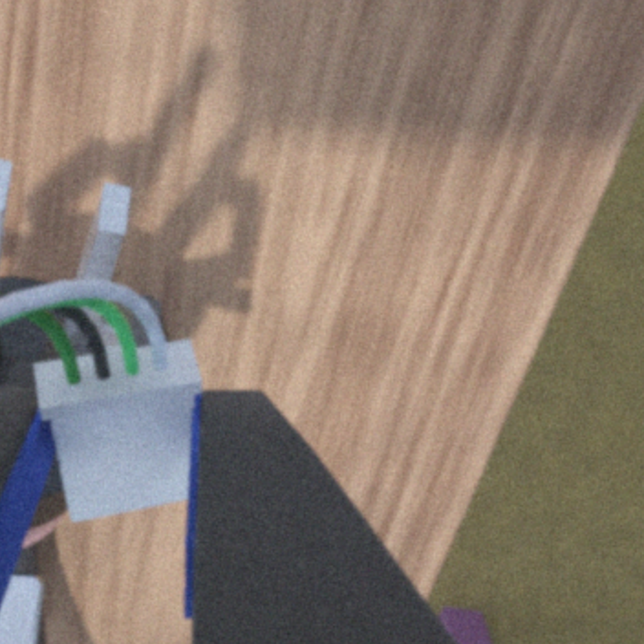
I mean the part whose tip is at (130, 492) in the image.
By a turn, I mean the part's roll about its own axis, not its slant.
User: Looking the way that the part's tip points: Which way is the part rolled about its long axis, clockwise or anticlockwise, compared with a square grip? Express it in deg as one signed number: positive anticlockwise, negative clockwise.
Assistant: 13
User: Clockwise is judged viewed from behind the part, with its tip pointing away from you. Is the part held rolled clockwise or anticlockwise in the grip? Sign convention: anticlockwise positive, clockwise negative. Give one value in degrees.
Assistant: 13
